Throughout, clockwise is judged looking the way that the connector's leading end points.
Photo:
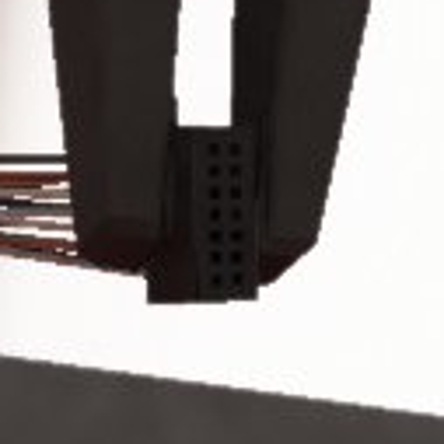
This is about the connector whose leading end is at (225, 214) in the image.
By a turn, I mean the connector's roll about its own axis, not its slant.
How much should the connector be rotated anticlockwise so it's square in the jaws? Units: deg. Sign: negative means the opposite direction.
8
